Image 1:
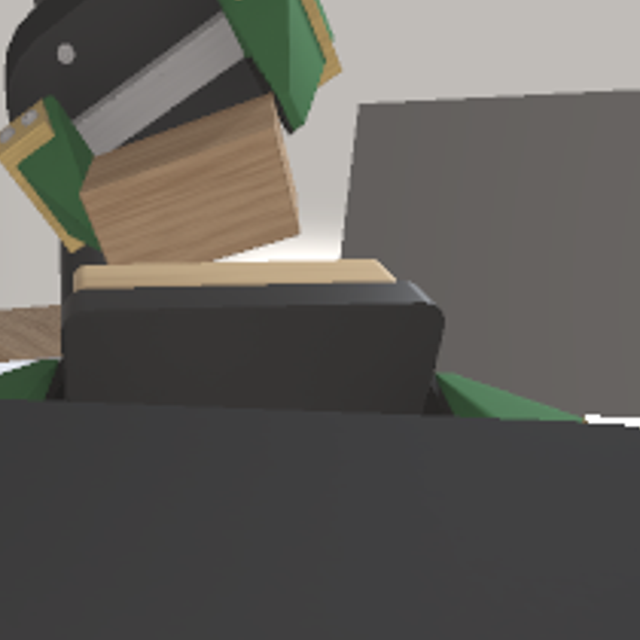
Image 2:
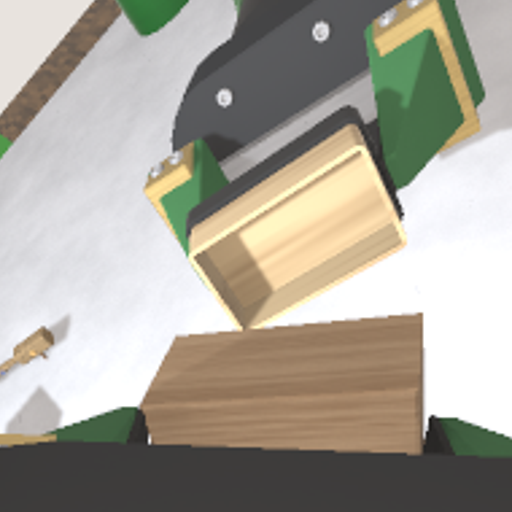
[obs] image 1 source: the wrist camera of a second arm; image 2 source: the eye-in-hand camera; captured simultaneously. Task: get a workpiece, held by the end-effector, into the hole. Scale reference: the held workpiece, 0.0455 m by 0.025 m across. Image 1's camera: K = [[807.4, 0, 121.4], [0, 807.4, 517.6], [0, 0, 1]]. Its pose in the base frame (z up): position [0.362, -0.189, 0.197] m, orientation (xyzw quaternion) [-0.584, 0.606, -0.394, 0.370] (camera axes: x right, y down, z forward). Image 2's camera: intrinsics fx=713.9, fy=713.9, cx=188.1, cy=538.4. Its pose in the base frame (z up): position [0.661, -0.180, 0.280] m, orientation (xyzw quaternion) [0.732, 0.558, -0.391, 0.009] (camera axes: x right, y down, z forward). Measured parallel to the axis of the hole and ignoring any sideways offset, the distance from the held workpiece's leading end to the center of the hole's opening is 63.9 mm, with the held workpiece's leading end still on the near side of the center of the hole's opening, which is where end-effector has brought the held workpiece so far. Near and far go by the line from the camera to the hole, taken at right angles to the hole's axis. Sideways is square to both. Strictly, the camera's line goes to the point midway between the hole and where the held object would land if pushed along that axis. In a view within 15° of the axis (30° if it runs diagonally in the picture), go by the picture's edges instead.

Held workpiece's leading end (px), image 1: (189, 215)
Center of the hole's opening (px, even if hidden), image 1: (223, 348)
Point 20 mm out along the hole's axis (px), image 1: (208, 305)
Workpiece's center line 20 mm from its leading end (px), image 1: (194, 182)
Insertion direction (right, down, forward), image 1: [0.04, 0.57, -0.82]
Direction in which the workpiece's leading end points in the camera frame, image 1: [-0.12, 0.68, -0.72]
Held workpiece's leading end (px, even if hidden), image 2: (301, 382)
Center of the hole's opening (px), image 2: (296, 250)
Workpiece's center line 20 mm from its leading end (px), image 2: (284, 444)
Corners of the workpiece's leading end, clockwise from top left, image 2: (179, 337), (419, 314), (422, 427), (205, 437)
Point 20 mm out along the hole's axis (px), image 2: (302, 288)
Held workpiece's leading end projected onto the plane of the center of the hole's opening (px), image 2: (283, 236)
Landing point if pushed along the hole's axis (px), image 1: (232, 319)

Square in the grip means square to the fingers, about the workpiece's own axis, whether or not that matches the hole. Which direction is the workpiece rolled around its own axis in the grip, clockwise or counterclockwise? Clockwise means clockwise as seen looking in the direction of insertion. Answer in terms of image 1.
Counterclockwise

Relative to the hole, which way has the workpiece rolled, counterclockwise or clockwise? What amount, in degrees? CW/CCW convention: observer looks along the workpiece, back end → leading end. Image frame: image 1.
Clockwise, 20°

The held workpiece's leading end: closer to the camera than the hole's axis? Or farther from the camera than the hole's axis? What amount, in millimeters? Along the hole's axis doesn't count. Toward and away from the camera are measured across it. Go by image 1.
Closer, 4 mm

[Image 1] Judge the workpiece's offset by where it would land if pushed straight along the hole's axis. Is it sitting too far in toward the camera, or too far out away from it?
Too far in toward the camera

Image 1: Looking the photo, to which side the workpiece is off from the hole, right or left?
Right

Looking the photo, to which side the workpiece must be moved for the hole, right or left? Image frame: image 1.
Left

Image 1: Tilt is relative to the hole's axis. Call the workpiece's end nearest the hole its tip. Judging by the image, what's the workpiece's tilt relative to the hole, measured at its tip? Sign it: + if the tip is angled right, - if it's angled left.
-12°

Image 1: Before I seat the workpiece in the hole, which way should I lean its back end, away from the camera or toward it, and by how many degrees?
Away from the camera, by 4 degrees.
